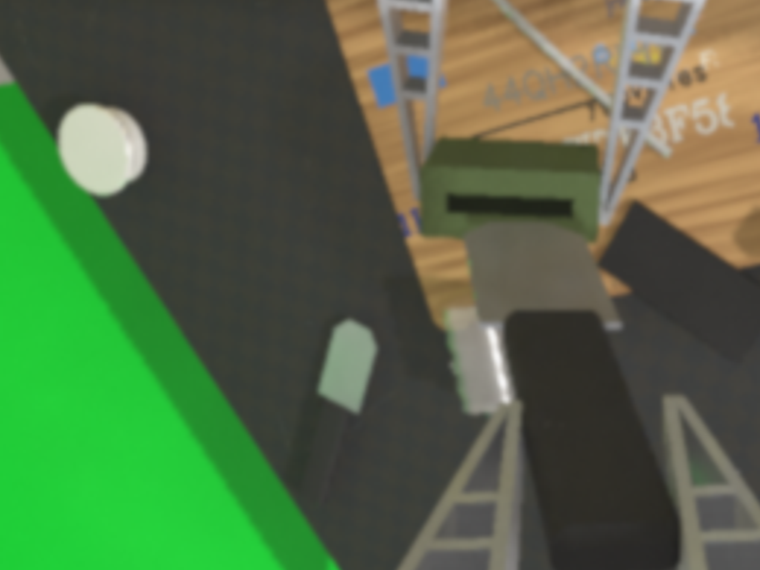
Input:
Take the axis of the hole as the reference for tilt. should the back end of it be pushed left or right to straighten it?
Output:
left

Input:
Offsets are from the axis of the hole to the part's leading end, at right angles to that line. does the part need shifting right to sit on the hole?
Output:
no

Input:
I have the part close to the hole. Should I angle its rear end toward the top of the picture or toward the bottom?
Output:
Top

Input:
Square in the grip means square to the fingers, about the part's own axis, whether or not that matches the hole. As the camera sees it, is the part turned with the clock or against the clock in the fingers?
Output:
with
